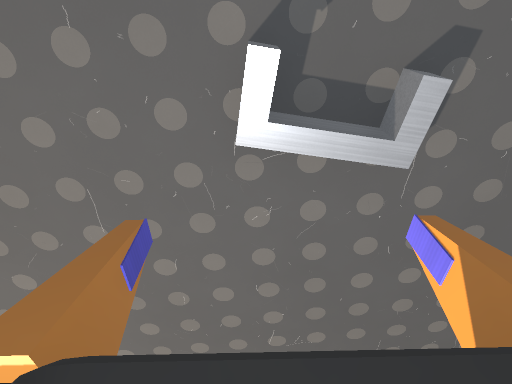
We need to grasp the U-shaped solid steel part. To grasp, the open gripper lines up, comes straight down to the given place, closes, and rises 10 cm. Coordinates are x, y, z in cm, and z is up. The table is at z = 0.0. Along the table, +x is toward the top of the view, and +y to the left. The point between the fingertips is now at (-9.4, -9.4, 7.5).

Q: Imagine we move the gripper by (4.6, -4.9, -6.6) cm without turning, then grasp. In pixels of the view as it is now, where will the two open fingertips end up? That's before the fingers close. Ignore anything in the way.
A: (276, 64) and (472, 63)

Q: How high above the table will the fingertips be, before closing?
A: 0.9 cm

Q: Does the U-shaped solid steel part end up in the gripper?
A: No

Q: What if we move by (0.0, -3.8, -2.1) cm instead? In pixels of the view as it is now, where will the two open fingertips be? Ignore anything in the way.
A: (254, 196) and (473, 193)

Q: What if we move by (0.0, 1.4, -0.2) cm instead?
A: (113, 227) and (370, 223)

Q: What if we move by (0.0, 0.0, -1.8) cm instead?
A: (163, 201) and (388, 198)

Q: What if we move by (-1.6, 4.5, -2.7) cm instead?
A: (77, 220) and (277, 217)

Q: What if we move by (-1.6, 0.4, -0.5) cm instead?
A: (151, 253) and (381, 249)

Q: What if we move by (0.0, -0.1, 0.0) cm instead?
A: (151, 230) and (411, 226)

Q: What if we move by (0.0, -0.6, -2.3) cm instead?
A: (179, 195) and (397, 192)

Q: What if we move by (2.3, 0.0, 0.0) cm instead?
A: (135, 174) and (430, 171)
